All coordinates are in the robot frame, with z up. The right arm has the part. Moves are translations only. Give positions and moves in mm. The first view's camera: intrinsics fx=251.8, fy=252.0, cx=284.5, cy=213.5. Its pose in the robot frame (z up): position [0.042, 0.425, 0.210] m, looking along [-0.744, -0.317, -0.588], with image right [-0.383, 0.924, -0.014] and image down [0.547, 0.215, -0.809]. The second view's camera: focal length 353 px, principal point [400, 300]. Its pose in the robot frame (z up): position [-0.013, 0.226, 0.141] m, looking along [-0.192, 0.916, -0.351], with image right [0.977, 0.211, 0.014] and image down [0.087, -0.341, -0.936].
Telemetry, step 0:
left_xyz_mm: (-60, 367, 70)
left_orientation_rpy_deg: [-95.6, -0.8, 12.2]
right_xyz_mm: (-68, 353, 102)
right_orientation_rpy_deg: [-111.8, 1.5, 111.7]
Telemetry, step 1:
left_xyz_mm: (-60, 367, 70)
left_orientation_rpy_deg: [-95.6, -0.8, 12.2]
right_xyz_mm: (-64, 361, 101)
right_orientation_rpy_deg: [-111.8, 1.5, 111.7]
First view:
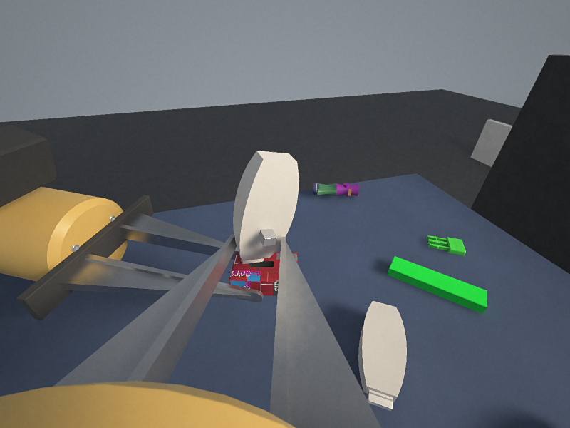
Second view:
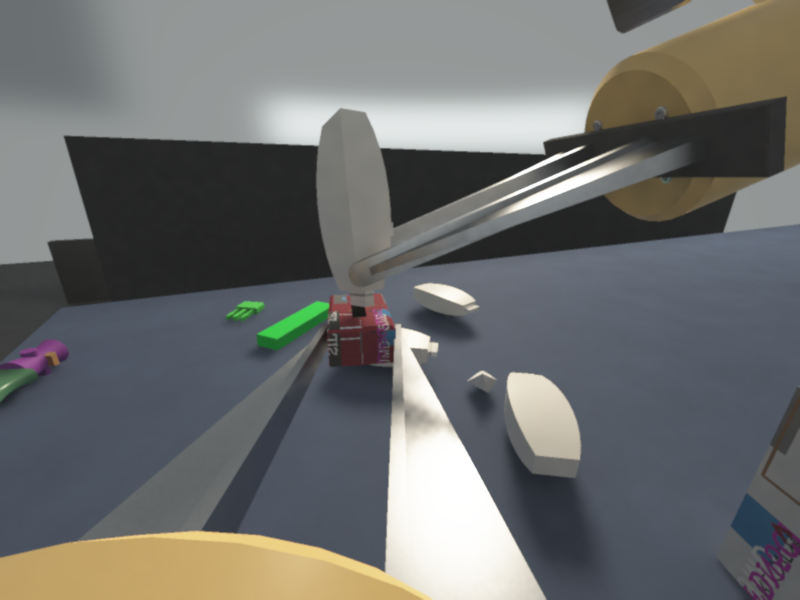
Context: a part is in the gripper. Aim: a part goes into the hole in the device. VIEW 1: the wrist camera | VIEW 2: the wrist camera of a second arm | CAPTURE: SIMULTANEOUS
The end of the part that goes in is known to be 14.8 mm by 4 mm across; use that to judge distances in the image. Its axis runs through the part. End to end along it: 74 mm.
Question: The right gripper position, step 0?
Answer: (-68, 353, 102)

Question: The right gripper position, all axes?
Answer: (-64, 361, 101)

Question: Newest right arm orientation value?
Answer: [-111.8, 1.5, 111.7]
